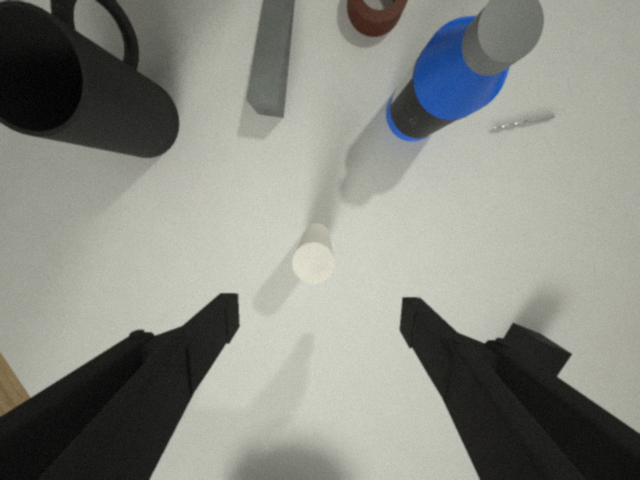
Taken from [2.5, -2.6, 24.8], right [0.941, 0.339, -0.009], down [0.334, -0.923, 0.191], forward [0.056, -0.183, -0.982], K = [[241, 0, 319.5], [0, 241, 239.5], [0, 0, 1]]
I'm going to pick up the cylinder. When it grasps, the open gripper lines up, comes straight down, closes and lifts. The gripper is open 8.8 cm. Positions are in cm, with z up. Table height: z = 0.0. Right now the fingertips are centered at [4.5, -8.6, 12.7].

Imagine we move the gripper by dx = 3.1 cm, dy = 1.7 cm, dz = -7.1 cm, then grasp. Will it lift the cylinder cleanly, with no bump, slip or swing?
No.

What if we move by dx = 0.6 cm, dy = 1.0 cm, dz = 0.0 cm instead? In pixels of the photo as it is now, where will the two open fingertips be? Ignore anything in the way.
[255, 297] and [418, 301]

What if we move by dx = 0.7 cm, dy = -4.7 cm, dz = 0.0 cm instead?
[228, 384] and [379, 388]
